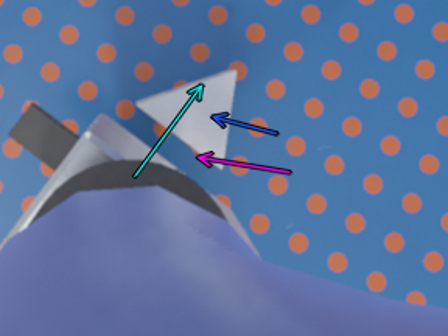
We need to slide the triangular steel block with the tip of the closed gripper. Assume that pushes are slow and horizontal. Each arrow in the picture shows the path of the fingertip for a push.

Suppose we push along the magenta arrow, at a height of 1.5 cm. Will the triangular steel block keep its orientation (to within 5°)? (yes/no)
no
